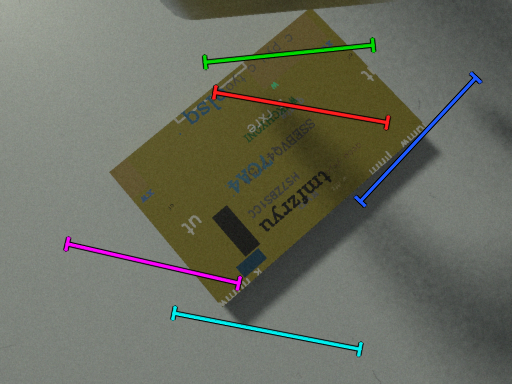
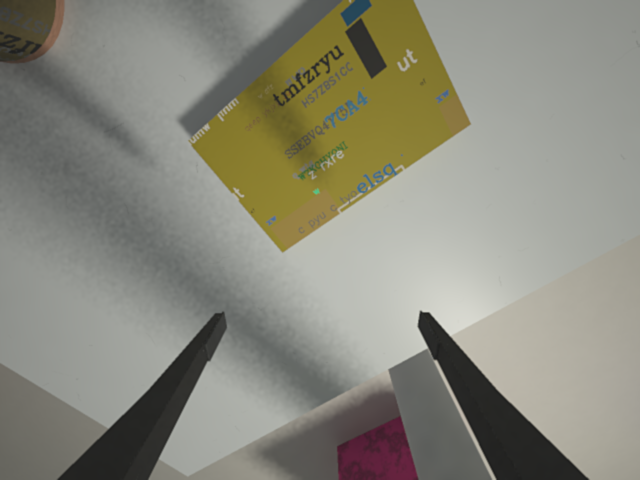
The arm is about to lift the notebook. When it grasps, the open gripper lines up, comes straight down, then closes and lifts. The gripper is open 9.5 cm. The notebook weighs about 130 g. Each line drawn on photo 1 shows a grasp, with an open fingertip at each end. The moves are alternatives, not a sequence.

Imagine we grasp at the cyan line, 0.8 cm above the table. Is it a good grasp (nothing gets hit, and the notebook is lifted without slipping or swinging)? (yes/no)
no

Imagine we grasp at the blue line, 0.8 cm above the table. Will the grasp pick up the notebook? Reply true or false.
false
